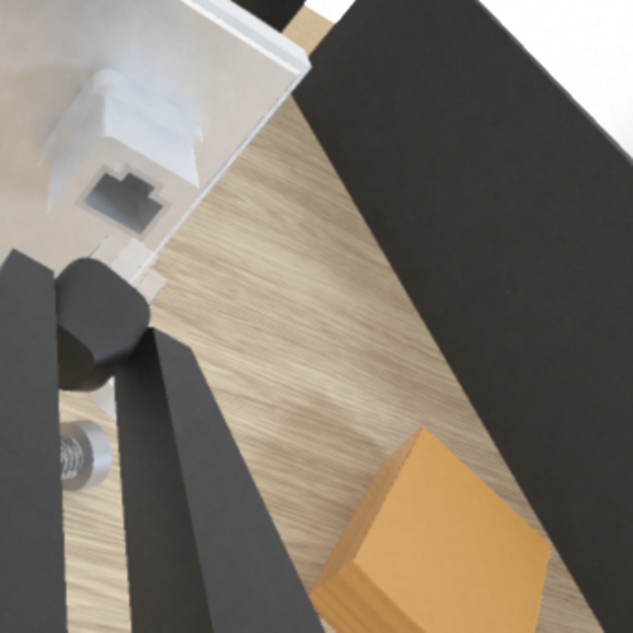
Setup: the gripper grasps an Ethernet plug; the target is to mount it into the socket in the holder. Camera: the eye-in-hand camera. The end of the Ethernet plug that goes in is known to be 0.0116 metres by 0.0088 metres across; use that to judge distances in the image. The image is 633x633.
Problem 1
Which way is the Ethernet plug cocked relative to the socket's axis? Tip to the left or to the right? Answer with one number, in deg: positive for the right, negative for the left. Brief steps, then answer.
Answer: Tip at [126, 271]
30 mm back along its center line: [64, 351]
If it were straight, that would be at [132, 399]
The difference has a component of 65.9 px to the left
At about 7.55 px/mm, that's 65.9 / 7.55 = 8.7 mm
Its tail end leans asin(8.7 / 30) = 17° that way, so its tip points to the right
=> +17
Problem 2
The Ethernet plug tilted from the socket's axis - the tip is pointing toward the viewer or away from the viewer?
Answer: away
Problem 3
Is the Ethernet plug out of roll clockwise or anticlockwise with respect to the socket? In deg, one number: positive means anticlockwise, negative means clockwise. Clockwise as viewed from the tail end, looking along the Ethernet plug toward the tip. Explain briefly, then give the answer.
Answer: Across its tip, its midline runs from [98, 247] to [155, 294]
Matched to the socket, that would run from [97, 247] to [155, 294]
So it's rolled about 0°
=> 0
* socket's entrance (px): [123, 203]
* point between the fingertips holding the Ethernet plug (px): [84, 320]
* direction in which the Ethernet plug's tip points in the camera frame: [0.32, -0.35, 0.88]
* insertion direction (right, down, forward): [0.02, -0.57, 0.82]
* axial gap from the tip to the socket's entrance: 20.4 mm
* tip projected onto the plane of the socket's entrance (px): [123, 203]
